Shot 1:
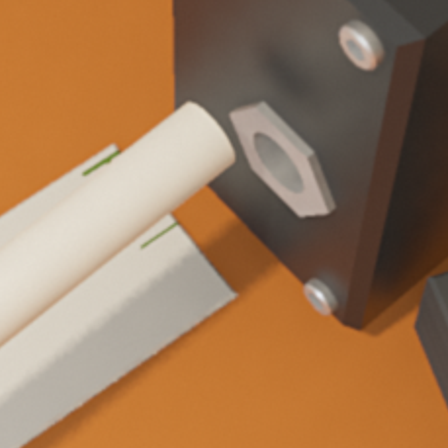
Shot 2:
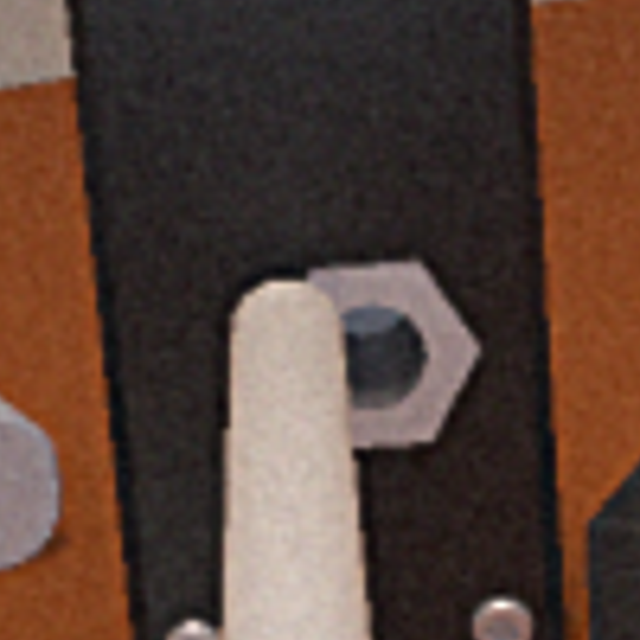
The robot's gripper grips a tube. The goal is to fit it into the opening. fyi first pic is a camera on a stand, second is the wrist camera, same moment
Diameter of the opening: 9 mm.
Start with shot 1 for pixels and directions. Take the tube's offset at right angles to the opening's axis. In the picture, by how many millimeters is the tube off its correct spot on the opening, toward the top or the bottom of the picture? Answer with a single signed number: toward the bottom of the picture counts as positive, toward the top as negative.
-7.7 mm
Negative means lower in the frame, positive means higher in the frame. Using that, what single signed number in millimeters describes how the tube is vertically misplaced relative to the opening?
+7.7 mm
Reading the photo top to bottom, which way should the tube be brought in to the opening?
Toward the bottom
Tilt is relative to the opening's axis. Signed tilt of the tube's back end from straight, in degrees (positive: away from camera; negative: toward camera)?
+2°
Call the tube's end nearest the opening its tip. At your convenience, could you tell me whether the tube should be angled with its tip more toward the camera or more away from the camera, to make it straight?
Away
